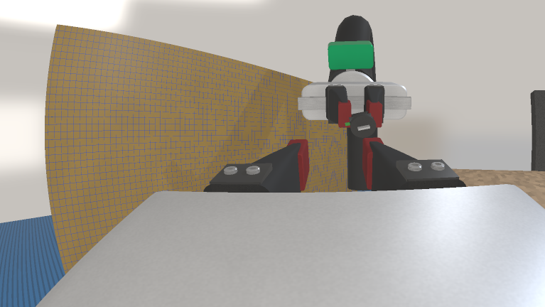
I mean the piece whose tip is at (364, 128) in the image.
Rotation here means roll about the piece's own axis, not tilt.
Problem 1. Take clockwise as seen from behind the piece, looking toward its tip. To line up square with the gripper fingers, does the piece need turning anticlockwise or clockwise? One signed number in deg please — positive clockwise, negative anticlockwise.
-11
